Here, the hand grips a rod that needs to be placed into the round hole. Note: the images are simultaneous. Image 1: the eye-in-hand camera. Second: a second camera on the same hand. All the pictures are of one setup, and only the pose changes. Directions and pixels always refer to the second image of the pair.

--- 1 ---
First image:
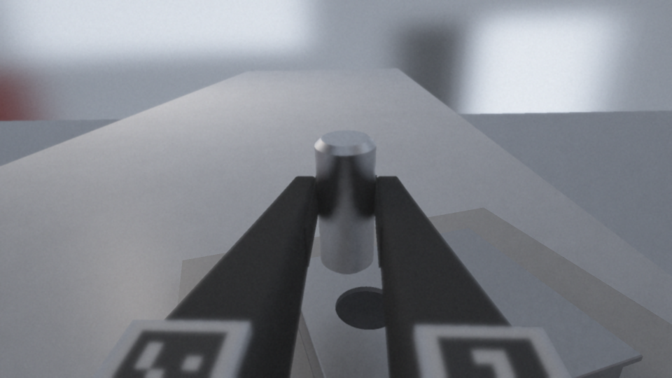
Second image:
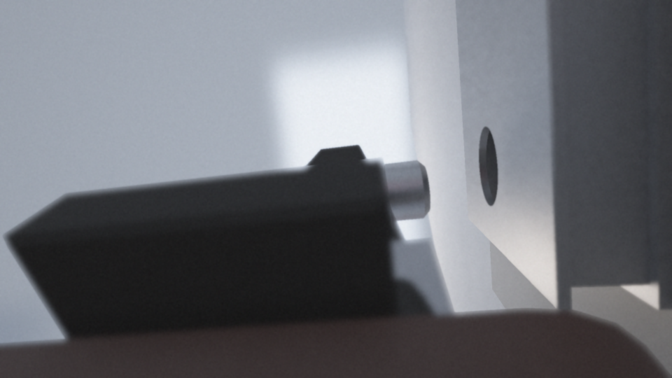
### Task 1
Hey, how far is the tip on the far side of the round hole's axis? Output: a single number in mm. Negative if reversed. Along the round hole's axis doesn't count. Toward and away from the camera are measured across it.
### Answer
+5.6

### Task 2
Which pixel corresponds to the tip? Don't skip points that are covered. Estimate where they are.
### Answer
(426, 188)

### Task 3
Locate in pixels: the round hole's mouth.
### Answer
(487, 166)

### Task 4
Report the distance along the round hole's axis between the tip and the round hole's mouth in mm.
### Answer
17.3 mm

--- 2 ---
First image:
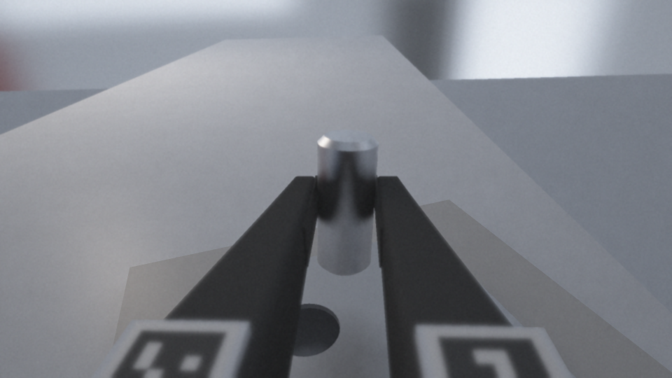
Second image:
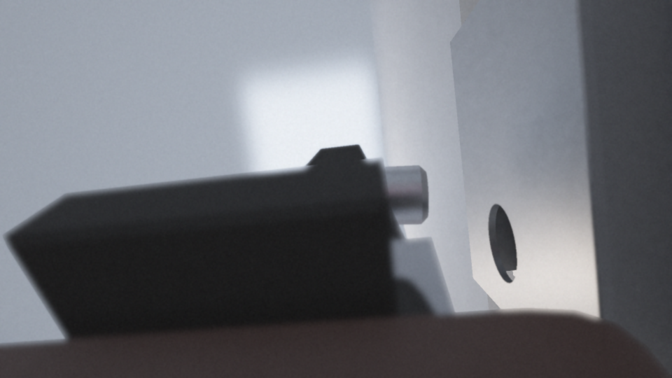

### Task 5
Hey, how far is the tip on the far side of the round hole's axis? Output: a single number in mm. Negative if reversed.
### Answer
+2.6

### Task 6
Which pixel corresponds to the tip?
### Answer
(426, 194)

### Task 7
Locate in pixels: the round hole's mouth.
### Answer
(501, 243)

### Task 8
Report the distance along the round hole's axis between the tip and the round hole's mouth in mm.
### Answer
19.2 mm

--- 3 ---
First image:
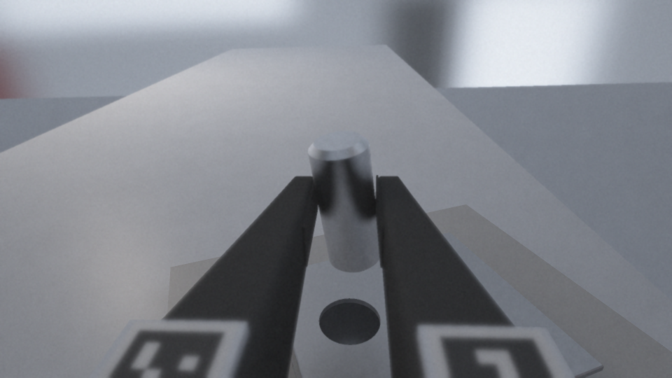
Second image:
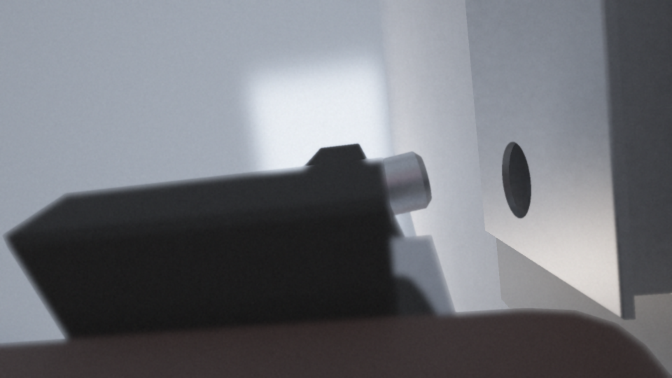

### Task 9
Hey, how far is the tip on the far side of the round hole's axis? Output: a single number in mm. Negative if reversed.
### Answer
+1.9

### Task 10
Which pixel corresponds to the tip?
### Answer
(425, 178)

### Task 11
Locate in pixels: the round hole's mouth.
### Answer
(515, 180)

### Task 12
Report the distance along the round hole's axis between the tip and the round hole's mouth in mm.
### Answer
26.0 mm

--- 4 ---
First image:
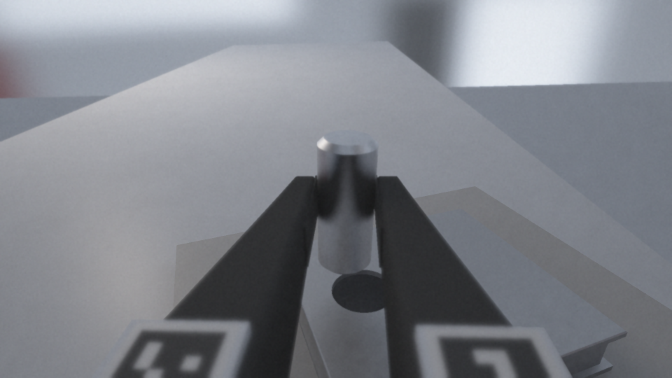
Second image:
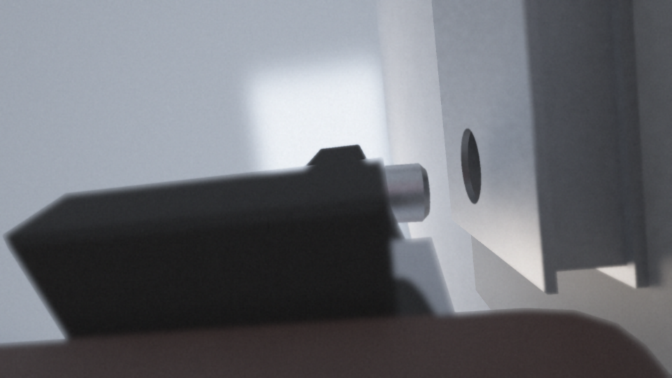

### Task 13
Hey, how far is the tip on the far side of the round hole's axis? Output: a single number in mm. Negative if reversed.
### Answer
+2.0

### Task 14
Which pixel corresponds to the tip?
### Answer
(426, 191)

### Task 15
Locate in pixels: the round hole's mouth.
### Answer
(470, 166)

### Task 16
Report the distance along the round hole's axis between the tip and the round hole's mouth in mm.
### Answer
13.4 mm

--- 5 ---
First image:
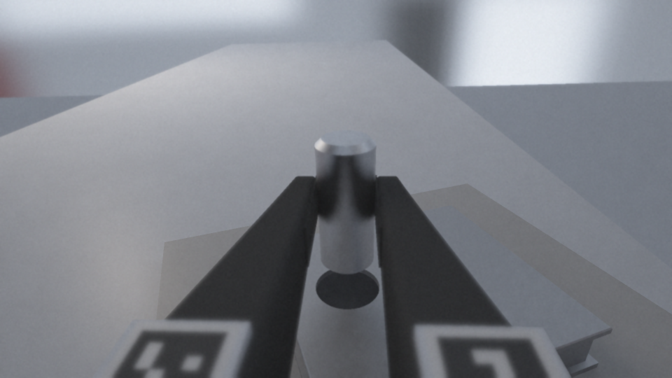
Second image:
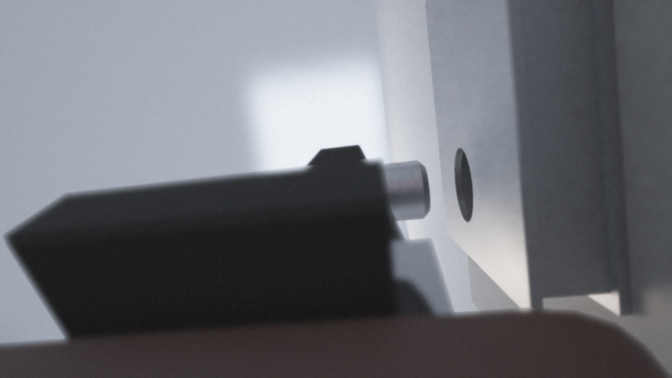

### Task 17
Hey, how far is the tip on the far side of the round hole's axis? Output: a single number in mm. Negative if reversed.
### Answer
0.0

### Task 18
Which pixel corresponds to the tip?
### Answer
(426, 188)

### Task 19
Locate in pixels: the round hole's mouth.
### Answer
(463, 185)

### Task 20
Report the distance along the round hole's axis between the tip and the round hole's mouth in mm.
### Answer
11.1 mm

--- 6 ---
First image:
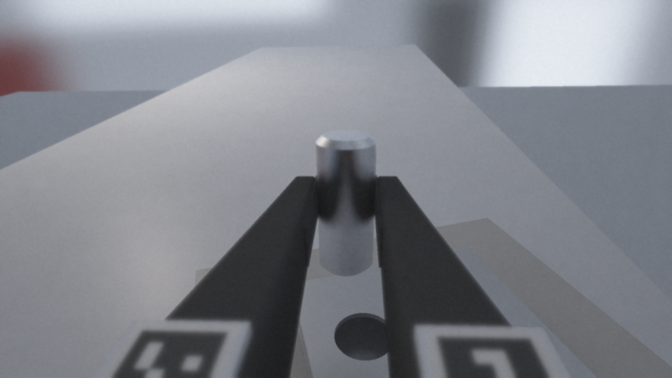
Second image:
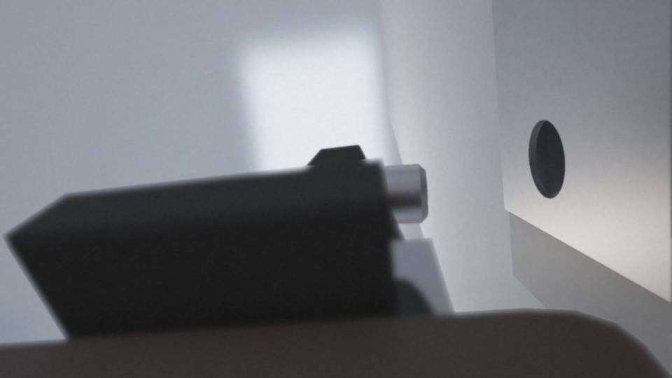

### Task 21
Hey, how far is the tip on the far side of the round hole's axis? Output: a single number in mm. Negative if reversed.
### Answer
+2.0

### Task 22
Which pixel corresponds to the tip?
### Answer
(426, 193)

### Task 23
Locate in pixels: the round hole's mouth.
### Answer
(545, 159)

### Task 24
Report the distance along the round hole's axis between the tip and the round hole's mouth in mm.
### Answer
34.7 mm
